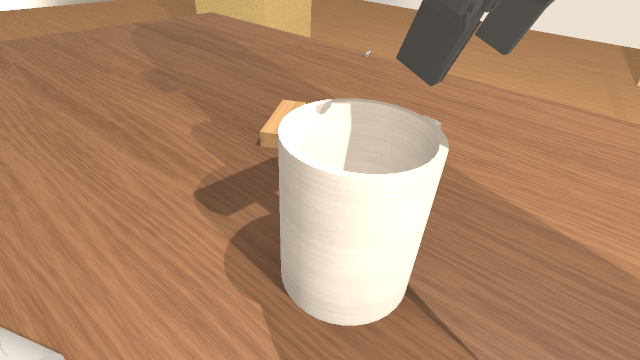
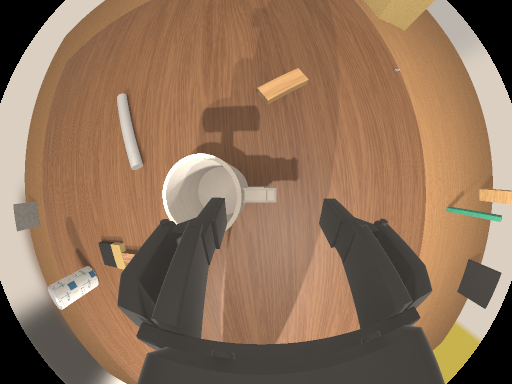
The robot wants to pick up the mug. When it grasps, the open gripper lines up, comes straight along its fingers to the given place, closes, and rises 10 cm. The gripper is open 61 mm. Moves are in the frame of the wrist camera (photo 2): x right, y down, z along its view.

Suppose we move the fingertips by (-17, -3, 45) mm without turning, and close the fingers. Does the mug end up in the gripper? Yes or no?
Yes

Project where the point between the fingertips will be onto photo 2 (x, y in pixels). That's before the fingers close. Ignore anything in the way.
(250, 202)

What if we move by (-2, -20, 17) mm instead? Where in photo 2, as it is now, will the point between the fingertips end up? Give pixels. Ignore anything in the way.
(269, 181)

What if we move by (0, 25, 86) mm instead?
(266, 225)
